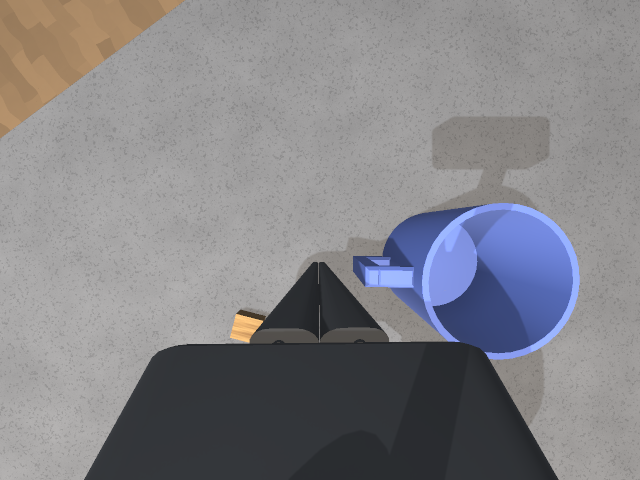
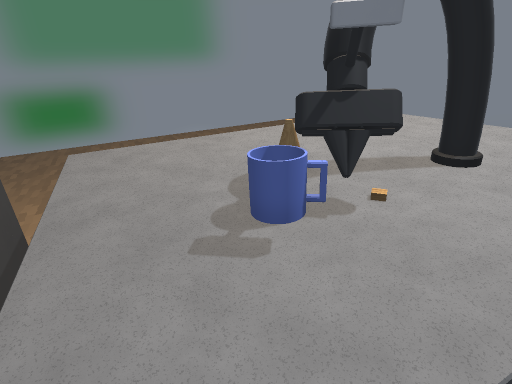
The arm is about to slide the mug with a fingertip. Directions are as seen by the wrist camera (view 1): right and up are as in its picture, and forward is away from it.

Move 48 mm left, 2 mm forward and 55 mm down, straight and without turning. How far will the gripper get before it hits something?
All the way
